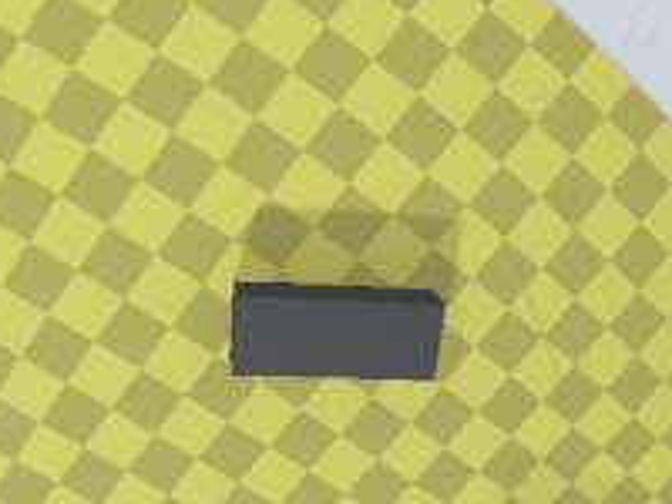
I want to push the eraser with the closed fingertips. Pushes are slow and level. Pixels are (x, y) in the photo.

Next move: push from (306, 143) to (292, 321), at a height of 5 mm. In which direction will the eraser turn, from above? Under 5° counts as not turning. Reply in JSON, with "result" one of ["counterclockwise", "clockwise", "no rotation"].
{"result": "counterclockwise"}
